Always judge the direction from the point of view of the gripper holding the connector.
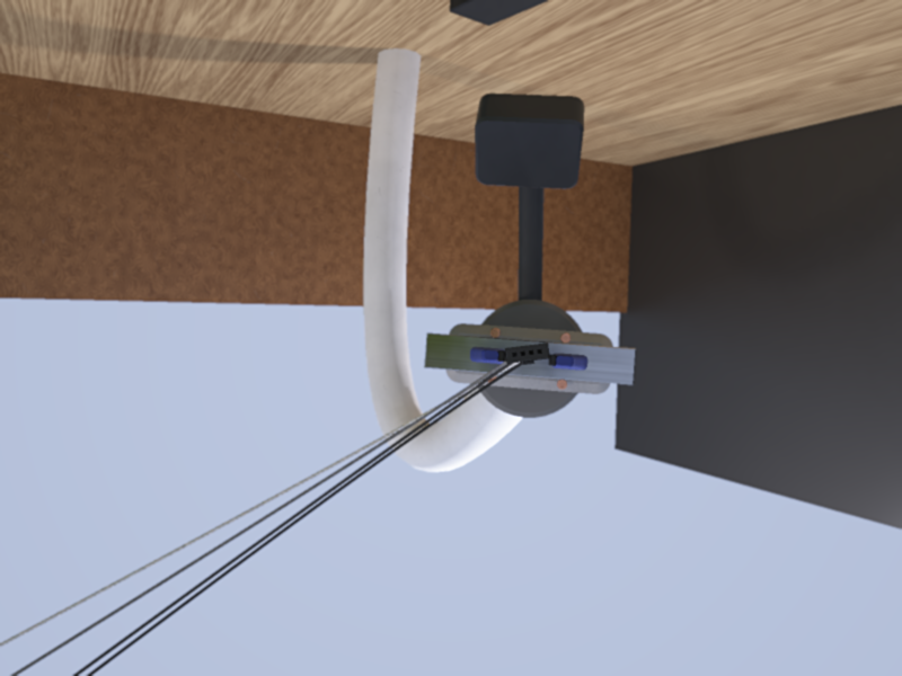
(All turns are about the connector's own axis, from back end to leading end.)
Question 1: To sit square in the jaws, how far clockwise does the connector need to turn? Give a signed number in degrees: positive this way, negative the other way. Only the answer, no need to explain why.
-11.5
